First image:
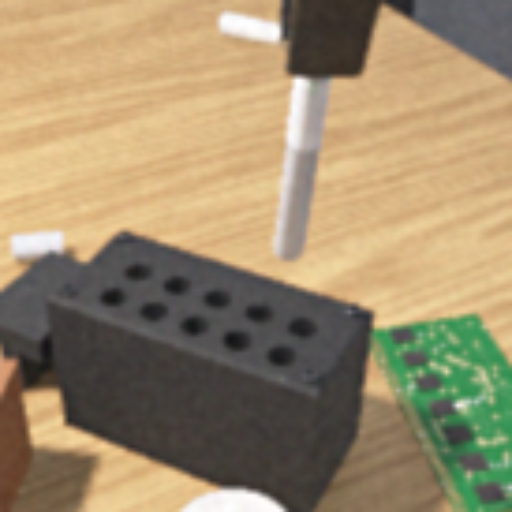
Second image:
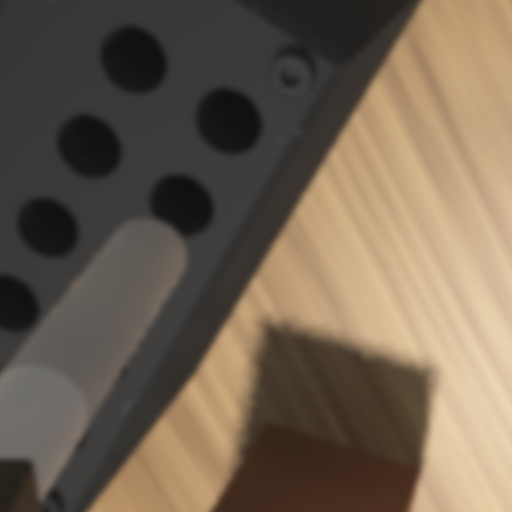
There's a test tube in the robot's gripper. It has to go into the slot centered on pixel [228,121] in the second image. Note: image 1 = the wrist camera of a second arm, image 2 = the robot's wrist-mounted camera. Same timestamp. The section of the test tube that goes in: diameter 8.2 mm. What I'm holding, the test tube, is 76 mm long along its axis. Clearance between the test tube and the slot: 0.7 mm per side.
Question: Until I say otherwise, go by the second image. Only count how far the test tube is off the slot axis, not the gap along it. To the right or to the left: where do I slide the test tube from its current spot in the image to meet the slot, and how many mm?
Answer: To the left, 6.6 mm

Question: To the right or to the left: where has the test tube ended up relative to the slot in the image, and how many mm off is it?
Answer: To the right, 6.6 mm

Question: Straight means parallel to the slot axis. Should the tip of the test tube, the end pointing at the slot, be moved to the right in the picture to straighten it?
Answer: Yes

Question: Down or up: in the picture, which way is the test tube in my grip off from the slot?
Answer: down

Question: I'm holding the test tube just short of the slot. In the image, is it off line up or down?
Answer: down

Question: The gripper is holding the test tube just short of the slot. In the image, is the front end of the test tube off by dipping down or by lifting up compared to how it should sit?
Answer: down
